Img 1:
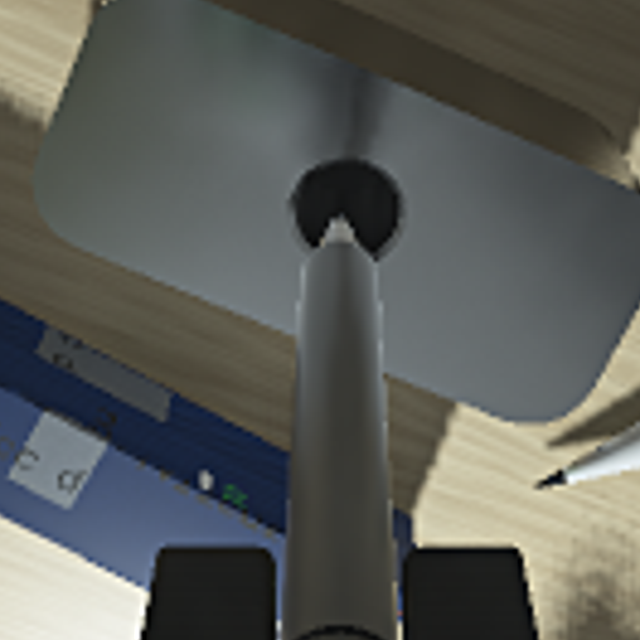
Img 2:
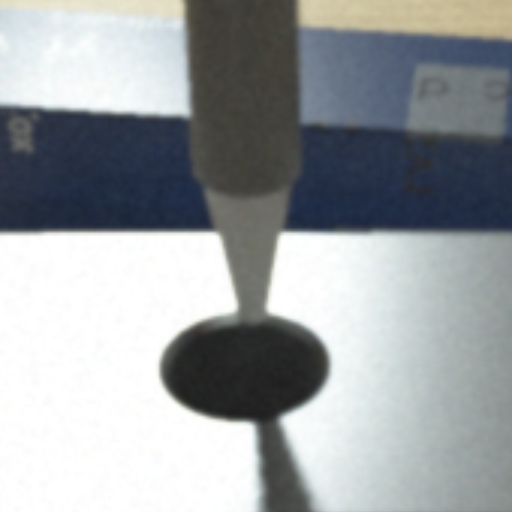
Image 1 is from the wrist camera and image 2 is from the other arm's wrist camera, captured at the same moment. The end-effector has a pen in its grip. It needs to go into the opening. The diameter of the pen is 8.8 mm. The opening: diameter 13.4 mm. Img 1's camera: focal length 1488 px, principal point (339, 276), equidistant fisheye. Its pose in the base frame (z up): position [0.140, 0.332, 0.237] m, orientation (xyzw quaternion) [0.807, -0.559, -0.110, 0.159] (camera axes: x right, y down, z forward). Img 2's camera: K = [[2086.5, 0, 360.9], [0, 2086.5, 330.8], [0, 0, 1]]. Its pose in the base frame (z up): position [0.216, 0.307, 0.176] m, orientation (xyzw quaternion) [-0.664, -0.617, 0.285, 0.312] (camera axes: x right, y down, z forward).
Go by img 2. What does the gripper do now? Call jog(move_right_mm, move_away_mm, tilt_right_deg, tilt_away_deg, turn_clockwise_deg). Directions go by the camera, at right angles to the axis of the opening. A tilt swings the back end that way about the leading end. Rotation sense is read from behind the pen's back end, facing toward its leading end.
jog(-0.9, -0.4, 0, 0, 0)
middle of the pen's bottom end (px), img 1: (339, 215)
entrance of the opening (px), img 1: (347, 214)
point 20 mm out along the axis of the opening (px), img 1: (347, 273)
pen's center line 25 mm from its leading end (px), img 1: (339, 291)
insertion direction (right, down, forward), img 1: [0.00, -0.38, 0.93]
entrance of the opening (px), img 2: (244, 365)
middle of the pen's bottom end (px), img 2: (254, 359)
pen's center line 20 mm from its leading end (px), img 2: (247, 170)
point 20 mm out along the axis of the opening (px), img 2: (236, 175)
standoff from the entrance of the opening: 0.1 mm
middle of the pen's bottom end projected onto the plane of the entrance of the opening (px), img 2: (254, 361)
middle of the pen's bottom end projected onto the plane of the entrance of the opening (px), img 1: (339, 214)
